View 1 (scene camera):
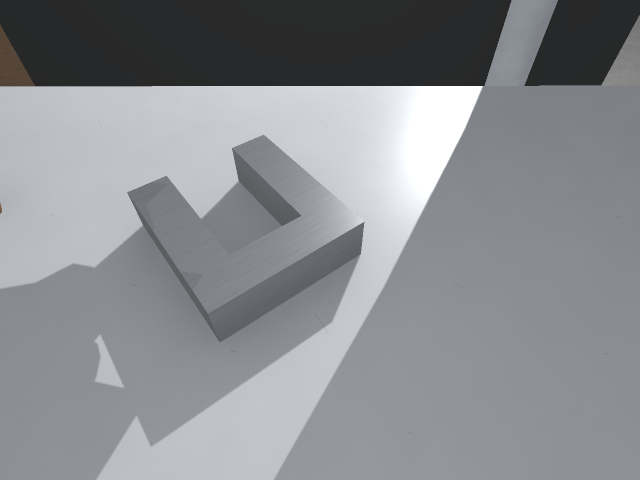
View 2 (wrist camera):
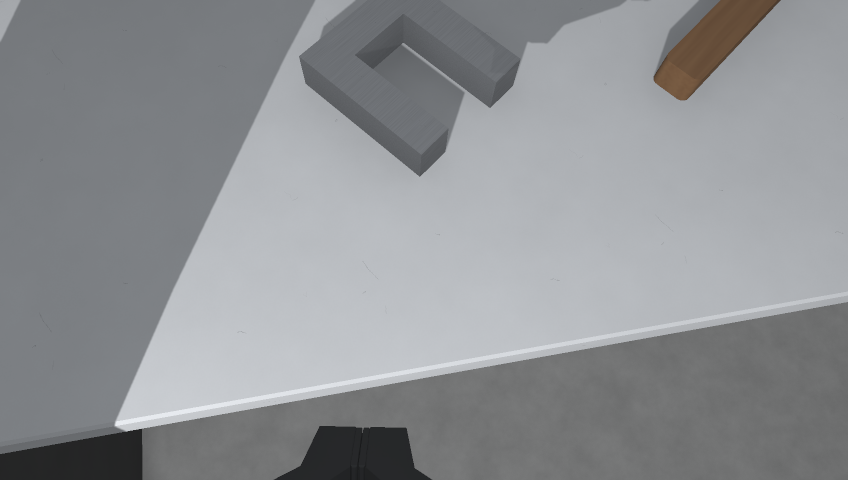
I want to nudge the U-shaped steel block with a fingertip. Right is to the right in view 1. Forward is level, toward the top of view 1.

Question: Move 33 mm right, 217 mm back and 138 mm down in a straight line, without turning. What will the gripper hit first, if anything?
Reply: Nothing
